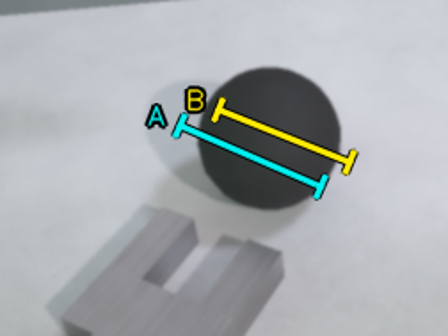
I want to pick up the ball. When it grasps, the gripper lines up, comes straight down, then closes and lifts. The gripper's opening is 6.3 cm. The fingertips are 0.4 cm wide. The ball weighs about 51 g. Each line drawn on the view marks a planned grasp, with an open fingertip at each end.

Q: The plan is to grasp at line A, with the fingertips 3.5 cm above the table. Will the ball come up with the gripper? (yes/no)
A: no
